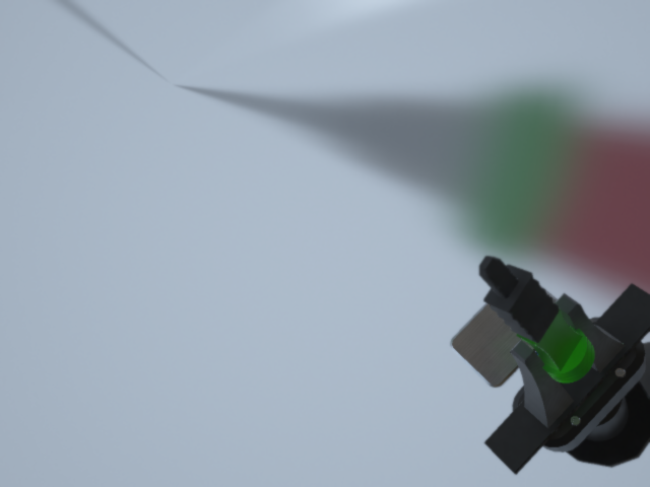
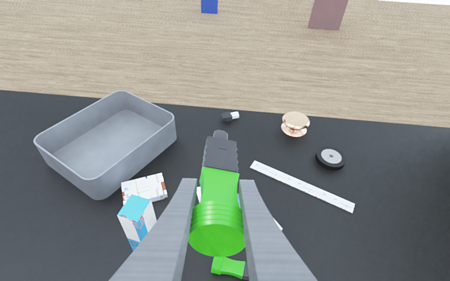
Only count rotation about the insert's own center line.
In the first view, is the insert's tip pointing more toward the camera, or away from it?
Toward
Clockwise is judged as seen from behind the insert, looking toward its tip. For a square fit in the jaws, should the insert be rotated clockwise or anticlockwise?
Anticlockwise
